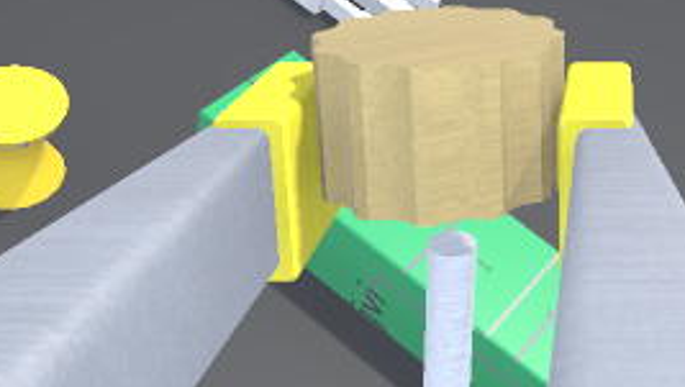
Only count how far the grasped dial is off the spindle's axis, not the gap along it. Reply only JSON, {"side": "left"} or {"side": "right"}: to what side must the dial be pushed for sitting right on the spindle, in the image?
{"side": "right"}
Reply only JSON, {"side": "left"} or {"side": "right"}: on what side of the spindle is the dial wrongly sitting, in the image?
{"side": "left"}
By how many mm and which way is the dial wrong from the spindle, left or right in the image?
1.4 mm left
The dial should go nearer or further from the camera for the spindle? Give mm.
Further, 10.7 mm.
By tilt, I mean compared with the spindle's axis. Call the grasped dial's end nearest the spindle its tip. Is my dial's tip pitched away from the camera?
No.
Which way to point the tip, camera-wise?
Away from the camera.
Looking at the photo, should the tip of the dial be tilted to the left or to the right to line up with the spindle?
To the left.
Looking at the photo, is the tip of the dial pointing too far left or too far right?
It's pointing too far right.
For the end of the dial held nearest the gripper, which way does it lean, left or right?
left
